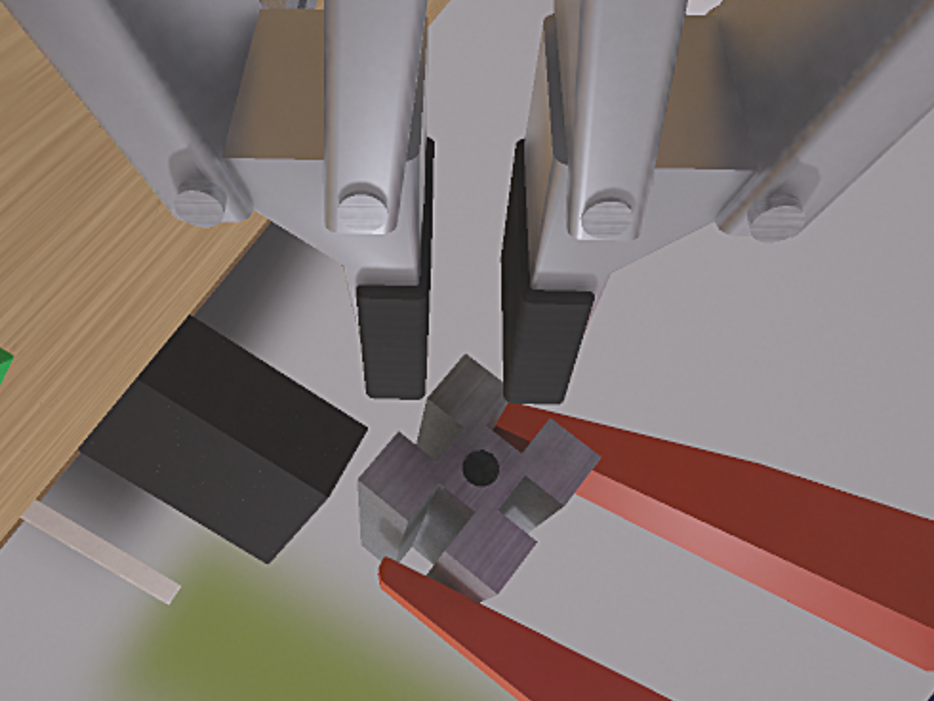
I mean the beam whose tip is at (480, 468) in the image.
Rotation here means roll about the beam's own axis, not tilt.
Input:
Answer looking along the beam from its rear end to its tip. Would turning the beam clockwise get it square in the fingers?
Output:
Yes

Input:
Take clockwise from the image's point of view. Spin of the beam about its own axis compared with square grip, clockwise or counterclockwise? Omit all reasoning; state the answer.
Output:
Clockwise

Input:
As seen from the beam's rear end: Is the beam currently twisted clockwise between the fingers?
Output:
No

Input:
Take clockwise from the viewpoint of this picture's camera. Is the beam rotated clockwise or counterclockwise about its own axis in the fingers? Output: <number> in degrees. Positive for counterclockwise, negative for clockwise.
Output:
-13
